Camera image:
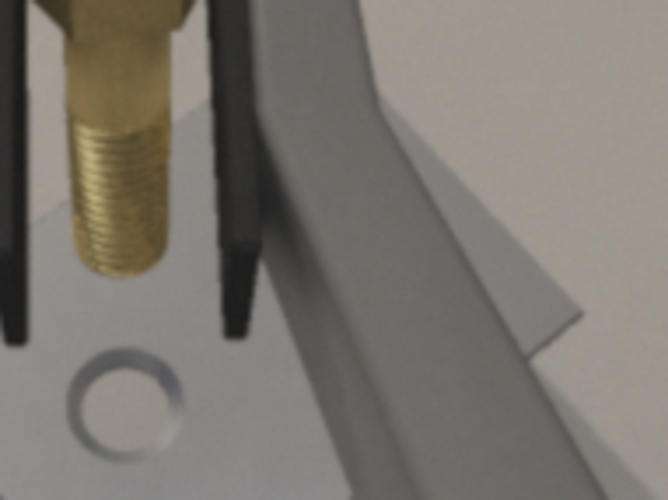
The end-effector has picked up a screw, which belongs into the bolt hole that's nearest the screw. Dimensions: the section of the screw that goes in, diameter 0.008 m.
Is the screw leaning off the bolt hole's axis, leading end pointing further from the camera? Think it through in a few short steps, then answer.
If it were straight, the screw would be seen about 21° from end-on
It's seen about 36° from end-on
Its back end leans 36 - 21 = 15° further from the camera, so its leading end points nearer to the camera
So: No

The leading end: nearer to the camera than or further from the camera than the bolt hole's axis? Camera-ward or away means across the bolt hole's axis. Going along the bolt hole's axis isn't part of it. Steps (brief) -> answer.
Leading end at [120, 240], bolt hole at [125, 404]
Gap along the axis ≈ 39.6 mm
Pushed straight in, it lands at [125, 388]
Its miss has a component of 16.6 px further from the camera
Scale that way ≈ 9.86 px/mm
Offset = 16.6 / 9.86 = 1.7 mm
So: Further

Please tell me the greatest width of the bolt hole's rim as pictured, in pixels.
88 px

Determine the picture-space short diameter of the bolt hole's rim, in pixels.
85 px

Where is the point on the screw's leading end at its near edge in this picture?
[122, 280]

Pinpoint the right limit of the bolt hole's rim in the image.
[169, 403]

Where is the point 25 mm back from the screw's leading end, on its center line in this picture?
[116, 32]

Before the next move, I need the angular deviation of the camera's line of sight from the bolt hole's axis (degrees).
17 deg

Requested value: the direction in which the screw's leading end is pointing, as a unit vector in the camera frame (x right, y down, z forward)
[0.01, 0.67, 0.74]

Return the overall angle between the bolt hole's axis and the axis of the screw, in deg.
15 deg
